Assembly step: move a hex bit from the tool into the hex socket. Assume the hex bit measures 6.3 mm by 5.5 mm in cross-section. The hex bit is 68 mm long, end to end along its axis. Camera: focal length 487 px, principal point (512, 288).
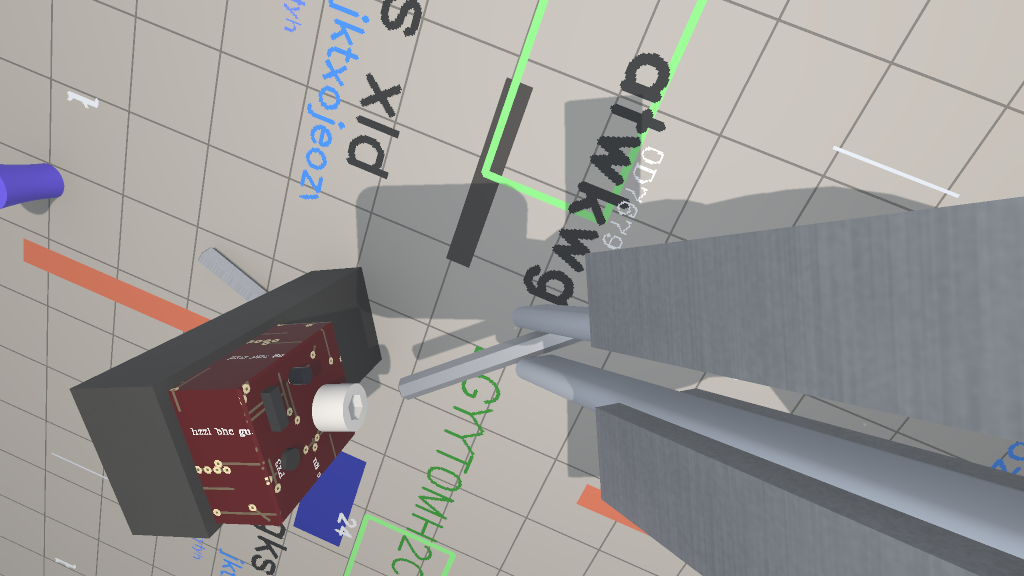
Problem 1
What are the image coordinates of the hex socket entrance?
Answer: (355, 407)
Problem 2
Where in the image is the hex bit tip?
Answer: (403, 389)
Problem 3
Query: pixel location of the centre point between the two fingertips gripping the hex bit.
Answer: (536, 341)
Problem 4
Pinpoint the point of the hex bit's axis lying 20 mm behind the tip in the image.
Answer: (468, 366)
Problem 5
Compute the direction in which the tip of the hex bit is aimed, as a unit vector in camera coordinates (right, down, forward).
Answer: [-0.92, 0.34, 0.19]
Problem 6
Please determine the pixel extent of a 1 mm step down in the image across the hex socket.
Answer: 4.0
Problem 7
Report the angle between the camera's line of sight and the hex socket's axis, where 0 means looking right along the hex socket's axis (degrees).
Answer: 60.3
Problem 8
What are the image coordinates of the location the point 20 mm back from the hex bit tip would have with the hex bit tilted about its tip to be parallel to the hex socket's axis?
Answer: (472, 388)
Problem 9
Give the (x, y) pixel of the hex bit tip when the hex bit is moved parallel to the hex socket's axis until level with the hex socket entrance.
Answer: (371, 390)
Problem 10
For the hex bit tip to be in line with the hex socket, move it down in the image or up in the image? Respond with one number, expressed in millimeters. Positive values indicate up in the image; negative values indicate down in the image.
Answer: -4.3
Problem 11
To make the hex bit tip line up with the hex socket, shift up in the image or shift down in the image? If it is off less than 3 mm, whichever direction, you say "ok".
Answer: Down
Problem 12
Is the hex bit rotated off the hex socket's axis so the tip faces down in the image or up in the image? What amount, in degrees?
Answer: 16.1° down
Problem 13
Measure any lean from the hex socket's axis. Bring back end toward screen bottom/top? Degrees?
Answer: Toward screen bottom, 16.1°
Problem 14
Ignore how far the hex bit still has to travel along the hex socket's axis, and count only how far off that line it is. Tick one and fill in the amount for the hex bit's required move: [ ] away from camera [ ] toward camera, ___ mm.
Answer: Toward camera, 8.3 mm
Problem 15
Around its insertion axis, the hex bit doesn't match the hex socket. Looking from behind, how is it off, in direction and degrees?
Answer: Clockwise by 15.5°
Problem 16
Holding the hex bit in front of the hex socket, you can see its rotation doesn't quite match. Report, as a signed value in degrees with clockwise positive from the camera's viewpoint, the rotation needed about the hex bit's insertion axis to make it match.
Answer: -15.5 degrees
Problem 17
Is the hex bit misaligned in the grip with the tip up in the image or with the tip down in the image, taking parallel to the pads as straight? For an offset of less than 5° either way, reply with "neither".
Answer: Down
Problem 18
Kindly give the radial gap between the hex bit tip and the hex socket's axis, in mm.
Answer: 9.4
